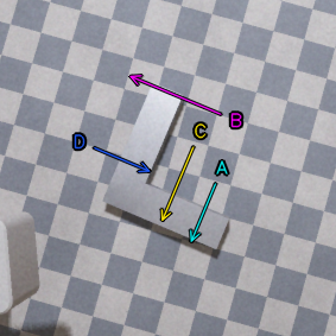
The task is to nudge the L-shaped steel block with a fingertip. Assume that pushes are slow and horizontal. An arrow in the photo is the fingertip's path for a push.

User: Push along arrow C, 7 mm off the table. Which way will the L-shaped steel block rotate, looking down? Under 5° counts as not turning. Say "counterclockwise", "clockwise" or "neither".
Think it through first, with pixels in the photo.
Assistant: The push goes from [193, 147] to [162, 219].
In the photo, it goes mostly down.
The center of mass is at [159, 176].
The push's line passes right of the center of mass.
Pushing down, right of the center of mass, turns it clockwise.
Answer: clockwise
